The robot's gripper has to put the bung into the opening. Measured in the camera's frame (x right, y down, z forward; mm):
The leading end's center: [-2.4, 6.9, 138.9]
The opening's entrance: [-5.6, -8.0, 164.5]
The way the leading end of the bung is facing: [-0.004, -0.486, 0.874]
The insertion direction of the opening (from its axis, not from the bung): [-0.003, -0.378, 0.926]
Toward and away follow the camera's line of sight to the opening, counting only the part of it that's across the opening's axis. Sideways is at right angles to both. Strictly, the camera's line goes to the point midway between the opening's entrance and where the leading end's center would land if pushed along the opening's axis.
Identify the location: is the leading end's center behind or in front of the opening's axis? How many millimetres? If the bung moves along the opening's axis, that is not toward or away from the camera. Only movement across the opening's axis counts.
Behind, 3.9 mm
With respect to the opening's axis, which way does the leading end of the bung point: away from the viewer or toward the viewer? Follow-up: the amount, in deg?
Toward, 7 degrees
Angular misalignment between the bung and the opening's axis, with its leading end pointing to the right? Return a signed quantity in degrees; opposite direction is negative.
-1
